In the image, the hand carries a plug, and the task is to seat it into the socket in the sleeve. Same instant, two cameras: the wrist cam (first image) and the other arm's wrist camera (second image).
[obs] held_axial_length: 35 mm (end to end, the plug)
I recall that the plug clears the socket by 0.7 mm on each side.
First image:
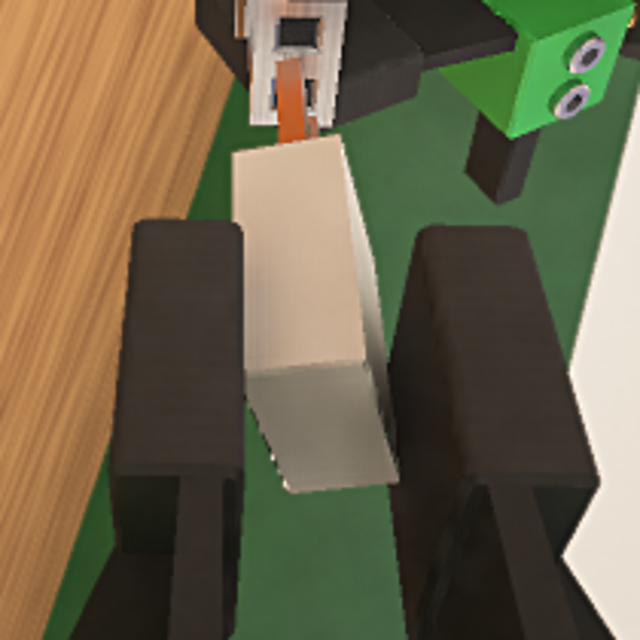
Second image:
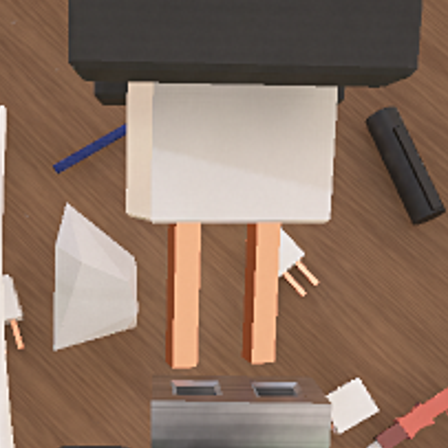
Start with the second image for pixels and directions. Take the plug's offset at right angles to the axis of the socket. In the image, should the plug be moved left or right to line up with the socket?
Right
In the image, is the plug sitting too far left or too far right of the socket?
Left
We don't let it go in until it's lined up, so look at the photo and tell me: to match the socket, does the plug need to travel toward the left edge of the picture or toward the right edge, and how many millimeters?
Toward the right edge, 1.7 mm
